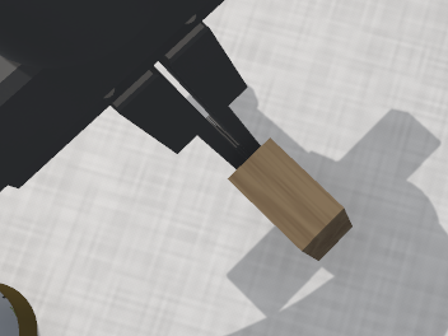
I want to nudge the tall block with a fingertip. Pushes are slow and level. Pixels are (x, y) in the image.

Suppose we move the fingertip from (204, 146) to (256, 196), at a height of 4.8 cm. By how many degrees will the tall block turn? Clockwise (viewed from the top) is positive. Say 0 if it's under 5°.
-7
